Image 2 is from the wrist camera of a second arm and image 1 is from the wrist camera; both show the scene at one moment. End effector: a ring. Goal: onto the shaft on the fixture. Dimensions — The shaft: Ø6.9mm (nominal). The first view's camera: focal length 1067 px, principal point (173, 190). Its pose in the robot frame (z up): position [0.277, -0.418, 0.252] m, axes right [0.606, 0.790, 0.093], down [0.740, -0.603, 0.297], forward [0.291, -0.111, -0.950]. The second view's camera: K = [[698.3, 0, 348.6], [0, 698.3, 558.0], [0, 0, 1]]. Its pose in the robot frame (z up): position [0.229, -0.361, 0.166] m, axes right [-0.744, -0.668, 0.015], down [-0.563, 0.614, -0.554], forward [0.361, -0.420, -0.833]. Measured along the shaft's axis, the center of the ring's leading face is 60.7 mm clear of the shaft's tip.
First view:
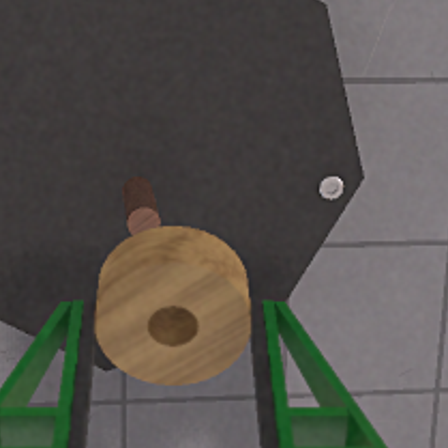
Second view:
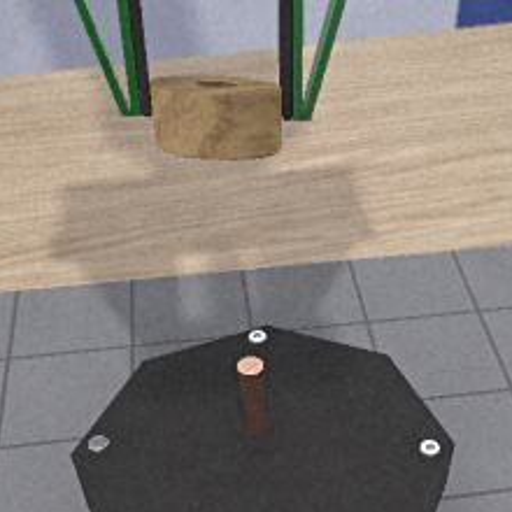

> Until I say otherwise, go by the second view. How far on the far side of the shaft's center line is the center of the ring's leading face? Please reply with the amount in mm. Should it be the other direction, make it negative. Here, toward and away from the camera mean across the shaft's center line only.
-10.7
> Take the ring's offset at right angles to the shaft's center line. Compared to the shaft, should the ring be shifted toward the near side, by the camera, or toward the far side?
Toward the far side, 10.7 mm.
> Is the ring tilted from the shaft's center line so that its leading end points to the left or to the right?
Left
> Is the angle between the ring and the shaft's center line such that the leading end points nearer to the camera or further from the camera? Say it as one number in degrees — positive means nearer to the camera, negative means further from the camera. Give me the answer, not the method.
+15
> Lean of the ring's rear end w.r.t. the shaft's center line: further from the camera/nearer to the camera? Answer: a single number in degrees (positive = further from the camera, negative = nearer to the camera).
+15
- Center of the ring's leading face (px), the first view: (173, 286)
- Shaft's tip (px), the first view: (143, 223)
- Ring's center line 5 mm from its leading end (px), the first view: (173, 307)
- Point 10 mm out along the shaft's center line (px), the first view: (147, 239)
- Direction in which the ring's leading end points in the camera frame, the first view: [0.00, -0.53, 0.85]
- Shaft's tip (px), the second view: (250, 365)
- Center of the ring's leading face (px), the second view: (219, 146)
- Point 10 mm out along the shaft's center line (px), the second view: (246, 334)
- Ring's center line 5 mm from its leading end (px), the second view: (218, 114)
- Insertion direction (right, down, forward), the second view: [-0.01, 0.55, 0.83]
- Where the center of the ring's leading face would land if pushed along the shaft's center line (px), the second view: (252, 394)
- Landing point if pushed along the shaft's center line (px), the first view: (145, 174)
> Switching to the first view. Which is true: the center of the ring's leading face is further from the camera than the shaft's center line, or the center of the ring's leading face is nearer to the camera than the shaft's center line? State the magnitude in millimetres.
Nearer, 10.4 mm
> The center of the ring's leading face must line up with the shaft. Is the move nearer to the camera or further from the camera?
Further
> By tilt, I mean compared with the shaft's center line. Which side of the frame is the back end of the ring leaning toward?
Left
